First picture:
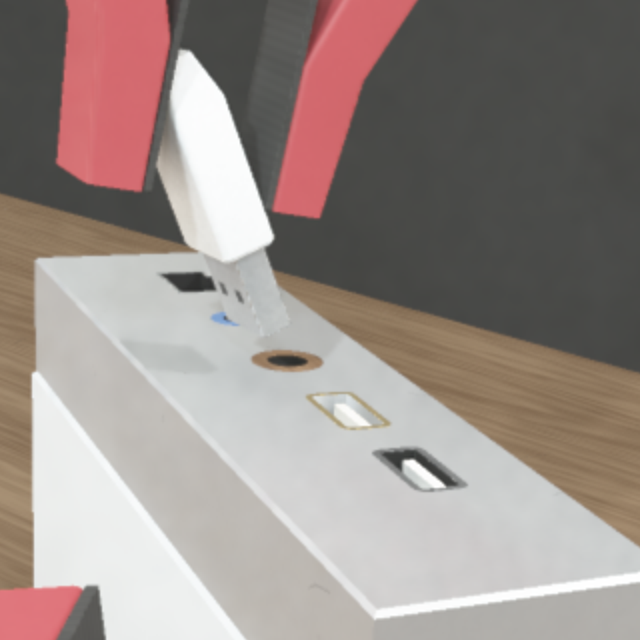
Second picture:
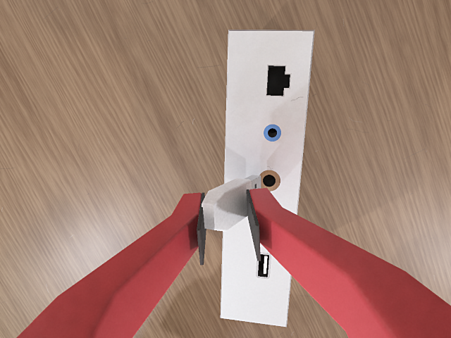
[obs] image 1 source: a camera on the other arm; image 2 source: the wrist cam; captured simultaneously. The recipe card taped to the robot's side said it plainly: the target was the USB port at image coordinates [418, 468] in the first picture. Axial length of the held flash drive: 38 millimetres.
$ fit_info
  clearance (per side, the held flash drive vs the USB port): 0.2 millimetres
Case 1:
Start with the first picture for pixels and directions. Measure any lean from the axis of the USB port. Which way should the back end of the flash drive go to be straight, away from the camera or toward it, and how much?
Away from the camera, 8 degrees.

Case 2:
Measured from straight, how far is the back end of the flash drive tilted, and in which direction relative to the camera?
8°, toward the camera

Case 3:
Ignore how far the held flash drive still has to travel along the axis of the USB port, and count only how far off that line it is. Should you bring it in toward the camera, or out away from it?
In toward the camera

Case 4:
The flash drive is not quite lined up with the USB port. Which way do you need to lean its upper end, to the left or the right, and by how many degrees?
To the right, 20°

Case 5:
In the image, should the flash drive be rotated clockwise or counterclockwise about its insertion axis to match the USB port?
clockwise

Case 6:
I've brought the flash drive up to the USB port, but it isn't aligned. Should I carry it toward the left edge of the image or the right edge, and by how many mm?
The right edge, 21 mm

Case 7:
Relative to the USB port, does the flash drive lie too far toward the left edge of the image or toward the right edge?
It lies too far toward the left edge.

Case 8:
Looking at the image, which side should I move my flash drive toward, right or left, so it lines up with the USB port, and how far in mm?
Right, 21 mm
